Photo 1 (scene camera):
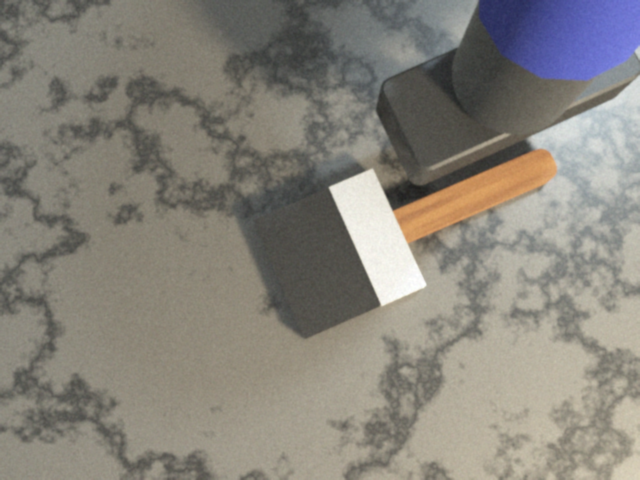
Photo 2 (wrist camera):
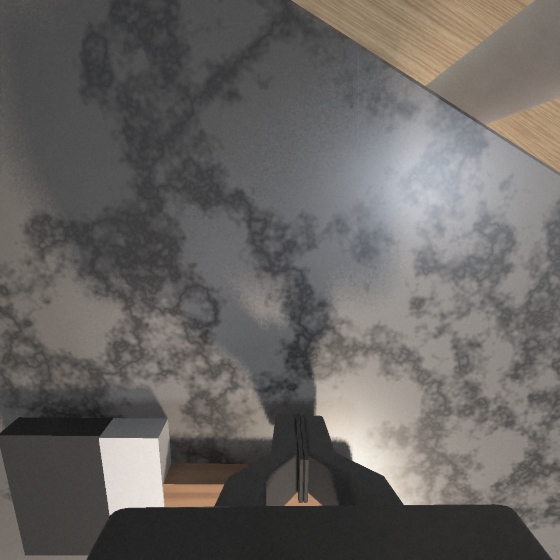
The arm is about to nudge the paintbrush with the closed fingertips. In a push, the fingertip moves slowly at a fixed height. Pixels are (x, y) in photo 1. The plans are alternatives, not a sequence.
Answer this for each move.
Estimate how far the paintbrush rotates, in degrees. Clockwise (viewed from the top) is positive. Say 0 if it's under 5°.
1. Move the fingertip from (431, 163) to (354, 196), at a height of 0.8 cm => -14
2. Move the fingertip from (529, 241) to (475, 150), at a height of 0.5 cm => -26
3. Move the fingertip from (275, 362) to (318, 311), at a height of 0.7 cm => 0
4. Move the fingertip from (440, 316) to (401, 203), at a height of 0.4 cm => -19
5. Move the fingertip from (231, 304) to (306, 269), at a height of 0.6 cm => 0
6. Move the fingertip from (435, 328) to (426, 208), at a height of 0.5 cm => -33
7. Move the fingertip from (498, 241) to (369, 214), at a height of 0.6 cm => -16
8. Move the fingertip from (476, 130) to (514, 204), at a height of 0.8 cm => 20
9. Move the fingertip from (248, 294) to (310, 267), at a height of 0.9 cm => 0
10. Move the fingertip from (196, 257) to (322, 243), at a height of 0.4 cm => 0
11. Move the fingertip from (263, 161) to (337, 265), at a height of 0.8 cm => -24
